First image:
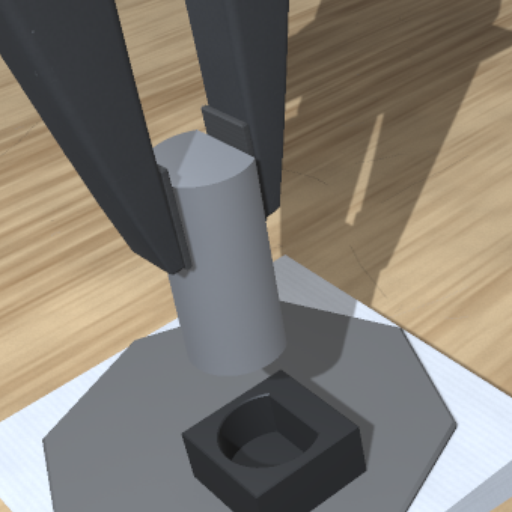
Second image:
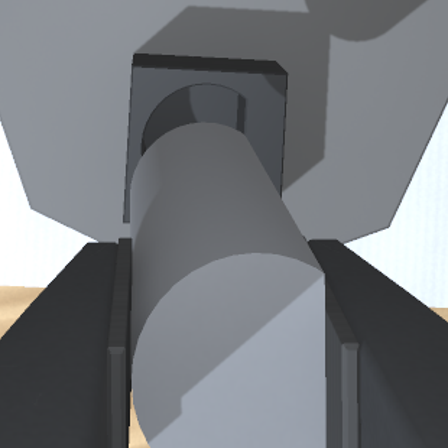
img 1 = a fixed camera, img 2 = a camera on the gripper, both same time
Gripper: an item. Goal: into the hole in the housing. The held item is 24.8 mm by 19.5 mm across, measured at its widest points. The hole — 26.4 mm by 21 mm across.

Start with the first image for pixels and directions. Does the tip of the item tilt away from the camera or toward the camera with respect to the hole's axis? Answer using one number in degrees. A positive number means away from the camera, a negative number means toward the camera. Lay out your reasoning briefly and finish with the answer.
If it were straight, the item would be seen about 51° from end-on
It's seen about 52° from end-on
Its tail end leans 52 - 51 = 1° away from the camera, so its tip points toward the camera
Answer: -1
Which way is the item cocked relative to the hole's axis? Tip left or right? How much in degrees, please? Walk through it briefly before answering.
Tip at (237, 341)
50 mm back along its center line: (201, 163)
If it were straight, that would be at (194, 166)
The difference has a component of 7.5 px right
At about 4.66 px/mm, that's 7.5 / 4.66 = 1.6 mm
Its tail end leans asin(1.6 / 50) = 2° that way, so its tip points left
Answer: Left, 2°
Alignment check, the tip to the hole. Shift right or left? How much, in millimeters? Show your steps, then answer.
Tip at (237, 341), hole at (268, 429)
Gap along the axis ≈ 30.8 mm
Pushed straight in, it lands at (259, 433)
Its miss has a component of 9.8 px left
Scale that way ≈ 3.94 px/mm
Offset = 9.8 / 3.94 = 2.5 mm
Answer: Right, 2.5 mm
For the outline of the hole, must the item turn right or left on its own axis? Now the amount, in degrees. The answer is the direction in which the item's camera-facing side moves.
Left, 4°
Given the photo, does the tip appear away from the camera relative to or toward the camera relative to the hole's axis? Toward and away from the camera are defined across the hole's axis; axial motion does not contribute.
Toward
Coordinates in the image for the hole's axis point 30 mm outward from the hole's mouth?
(247, 339)
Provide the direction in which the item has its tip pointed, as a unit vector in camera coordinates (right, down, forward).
[0.09, 0.81, 0.58]
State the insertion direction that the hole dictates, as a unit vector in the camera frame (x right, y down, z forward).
[0.12, 0.80, 0.59]
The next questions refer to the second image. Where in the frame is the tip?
(203, 196)
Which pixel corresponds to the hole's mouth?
(205, 148)
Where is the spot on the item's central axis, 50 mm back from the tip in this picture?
(252, 368)
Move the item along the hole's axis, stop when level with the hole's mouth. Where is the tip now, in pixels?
(193, 145)
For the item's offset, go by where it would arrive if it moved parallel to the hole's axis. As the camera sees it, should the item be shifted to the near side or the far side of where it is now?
the far side
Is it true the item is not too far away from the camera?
Yes
